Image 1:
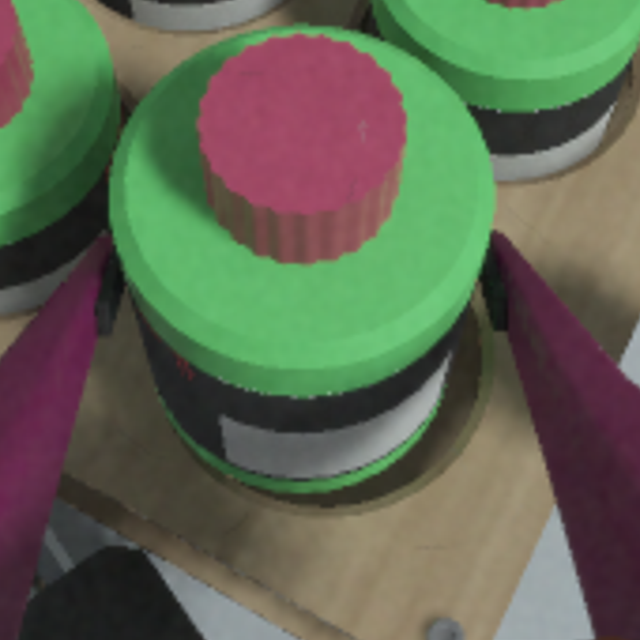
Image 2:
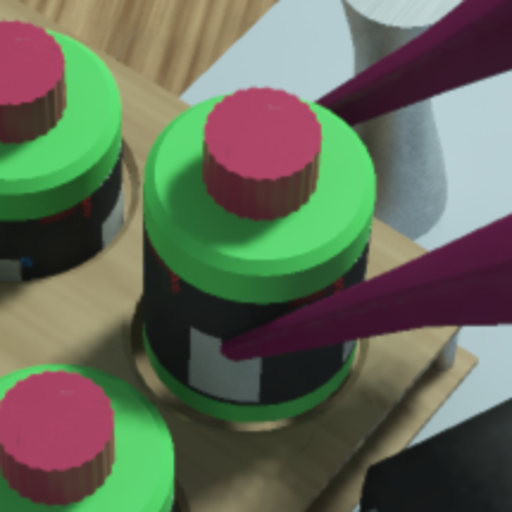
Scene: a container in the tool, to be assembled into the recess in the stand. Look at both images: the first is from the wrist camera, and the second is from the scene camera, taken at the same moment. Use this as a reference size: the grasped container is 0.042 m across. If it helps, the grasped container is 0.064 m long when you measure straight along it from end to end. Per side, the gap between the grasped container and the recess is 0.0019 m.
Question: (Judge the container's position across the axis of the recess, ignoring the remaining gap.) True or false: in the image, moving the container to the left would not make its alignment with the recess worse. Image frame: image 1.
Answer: False
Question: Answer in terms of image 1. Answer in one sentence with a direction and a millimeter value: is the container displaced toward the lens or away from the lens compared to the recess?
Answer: It is displaced 1.3 mm toward the lens.
